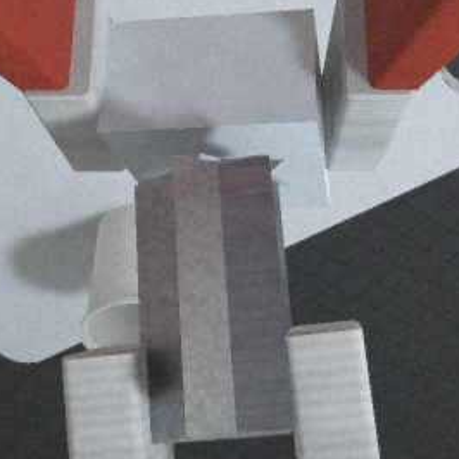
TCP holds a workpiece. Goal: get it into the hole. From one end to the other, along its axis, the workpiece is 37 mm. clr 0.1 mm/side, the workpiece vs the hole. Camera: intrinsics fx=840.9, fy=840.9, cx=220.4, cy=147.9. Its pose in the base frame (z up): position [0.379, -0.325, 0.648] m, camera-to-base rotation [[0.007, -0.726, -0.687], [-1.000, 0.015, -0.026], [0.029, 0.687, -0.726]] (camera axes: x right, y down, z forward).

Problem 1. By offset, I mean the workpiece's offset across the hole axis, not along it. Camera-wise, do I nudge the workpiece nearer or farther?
farther

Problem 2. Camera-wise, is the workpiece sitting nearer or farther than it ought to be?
nearer

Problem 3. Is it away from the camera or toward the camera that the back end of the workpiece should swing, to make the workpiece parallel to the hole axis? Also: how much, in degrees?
Toward, 1 deg

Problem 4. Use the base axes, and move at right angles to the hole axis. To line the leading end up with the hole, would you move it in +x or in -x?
-x

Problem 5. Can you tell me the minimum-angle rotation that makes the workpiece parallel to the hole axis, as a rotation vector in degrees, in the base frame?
[-4, 1, -2]

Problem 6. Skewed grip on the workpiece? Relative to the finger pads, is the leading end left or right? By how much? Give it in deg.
Right, 1 deg

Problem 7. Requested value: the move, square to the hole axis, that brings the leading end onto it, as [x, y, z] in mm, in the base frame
[-17.9, -3.7, -8.5]

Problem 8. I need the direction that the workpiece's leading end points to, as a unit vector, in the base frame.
[0.45, 0.05, -0.89]

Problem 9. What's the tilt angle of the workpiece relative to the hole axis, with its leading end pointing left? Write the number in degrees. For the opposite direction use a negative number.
5

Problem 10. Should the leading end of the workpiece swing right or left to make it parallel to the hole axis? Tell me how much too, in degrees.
Right, 5 deg

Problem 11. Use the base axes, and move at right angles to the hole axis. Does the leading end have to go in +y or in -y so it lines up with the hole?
-y

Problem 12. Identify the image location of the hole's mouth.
(232, 174)

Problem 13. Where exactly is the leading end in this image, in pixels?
(210, 174)

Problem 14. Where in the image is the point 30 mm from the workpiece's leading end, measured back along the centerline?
(225, 386)

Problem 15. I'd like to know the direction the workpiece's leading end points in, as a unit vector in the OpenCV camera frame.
[-0.07, -0.94, 0.34]

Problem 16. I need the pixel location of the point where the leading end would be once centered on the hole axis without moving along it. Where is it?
(232, 213)

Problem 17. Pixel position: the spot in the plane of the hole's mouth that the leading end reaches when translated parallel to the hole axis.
(211, 130)
